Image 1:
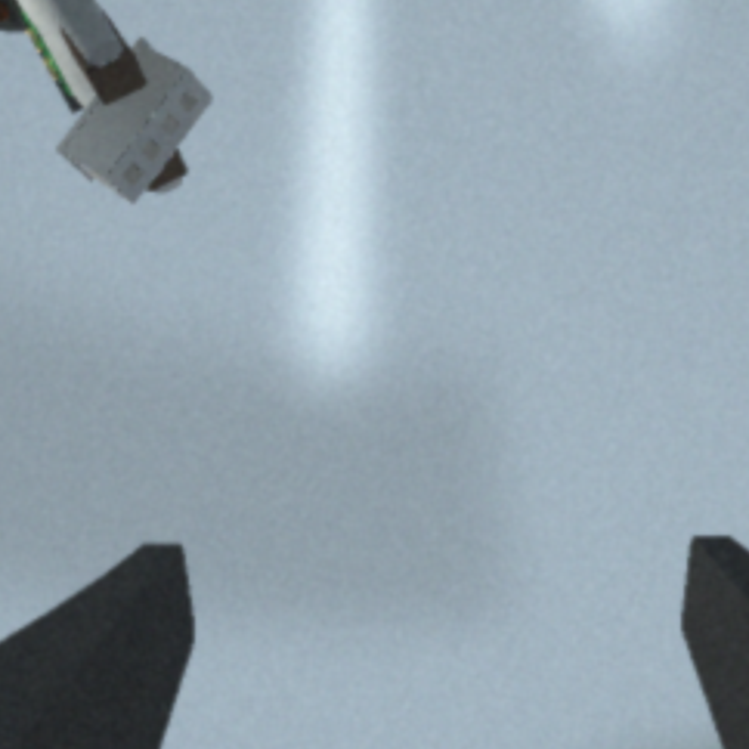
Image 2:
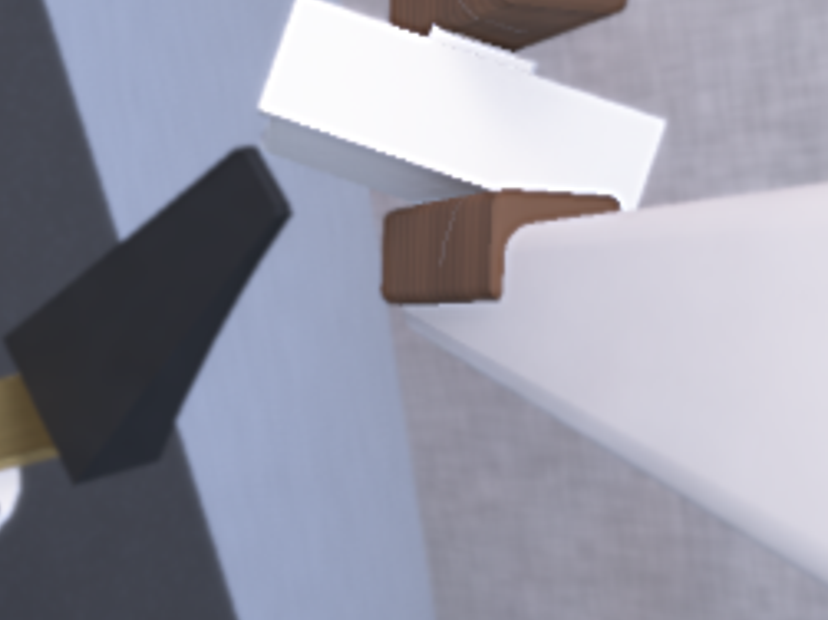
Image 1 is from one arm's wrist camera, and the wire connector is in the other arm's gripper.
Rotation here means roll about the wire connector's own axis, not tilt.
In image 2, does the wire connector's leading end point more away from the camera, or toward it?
Away
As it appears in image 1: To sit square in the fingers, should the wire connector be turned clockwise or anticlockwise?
Clockwise
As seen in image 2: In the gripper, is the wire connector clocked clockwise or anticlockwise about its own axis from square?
Clockwise
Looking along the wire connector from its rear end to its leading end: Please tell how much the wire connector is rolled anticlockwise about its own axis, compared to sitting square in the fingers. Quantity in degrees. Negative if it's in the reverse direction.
-17.5
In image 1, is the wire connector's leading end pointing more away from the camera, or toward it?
Toward
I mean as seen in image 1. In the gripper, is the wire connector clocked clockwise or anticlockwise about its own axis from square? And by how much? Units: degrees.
Anticlockwise, 17.5°
